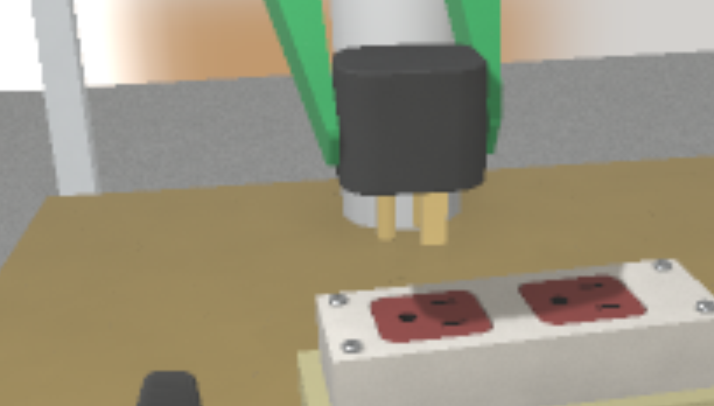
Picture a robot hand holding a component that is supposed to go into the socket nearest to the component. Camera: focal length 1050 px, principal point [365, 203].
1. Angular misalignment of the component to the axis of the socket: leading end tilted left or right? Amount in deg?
Left, 1°
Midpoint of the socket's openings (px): [429, 314]
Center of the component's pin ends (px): [409, 236]
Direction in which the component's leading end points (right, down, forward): [0.02, 0.93, 0.36]
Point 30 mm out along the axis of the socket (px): [427, 207]
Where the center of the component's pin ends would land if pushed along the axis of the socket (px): [411, 313]
